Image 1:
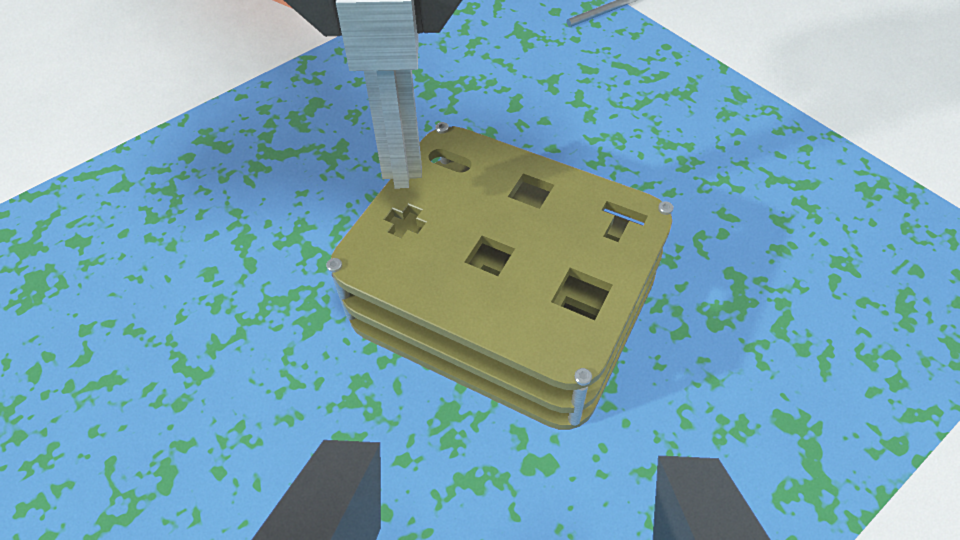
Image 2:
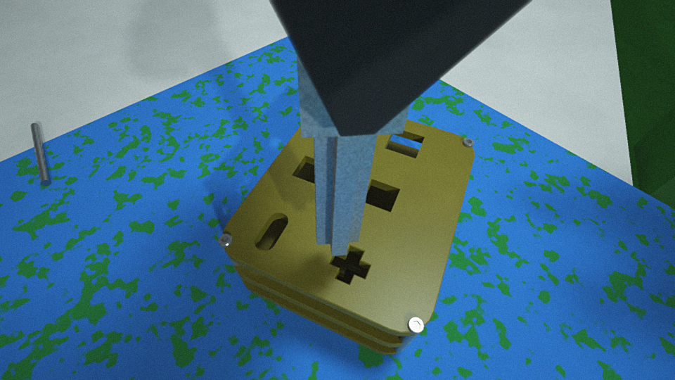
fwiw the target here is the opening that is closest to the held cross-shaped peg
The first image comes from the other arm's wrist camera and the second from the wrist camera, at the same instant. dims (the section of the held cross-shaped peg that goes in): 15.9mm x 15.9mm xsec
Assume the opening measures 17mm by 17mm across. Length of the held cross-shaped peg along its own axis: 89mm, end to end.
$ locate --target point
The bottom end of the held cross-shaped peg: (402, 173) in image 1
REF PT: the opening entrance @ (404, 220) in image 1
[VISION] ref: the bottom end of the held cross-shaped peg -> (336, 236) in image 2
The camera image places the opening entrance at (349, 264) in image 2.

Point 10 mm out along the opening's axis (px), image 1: (402, 205)
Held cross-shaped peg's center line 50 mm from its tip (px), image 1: (389, 76)
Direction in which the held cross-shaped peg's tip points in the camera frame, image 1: [0.00, 0.56, 0.83]
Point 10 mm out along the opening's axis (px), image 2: (351, 254)
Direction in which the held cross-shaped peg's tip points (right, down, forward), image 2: [-0.04, 0.62, 0.78]
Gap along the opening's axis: 23 mm
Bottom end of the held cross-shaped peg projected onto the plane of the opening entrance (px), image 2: (335, 262)
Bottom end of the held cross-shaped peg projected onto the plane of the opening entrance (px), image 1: (408, 209)
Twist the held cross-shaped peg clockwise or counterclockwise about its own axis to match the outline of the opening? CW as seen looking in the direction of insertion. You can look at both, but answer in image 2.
Clockwise
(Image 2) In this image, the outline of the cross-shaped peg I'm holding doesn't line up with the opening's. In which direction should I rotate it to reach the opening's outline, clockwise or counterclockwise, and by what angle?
Clockwise, 30°.
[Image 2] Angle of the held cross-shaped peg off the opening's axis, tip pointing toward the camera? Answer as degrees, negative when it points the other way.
2
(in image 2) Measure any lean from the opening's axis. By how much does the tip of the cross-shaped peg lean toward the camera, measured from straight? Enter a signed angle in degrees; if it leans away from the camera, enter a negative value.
2°
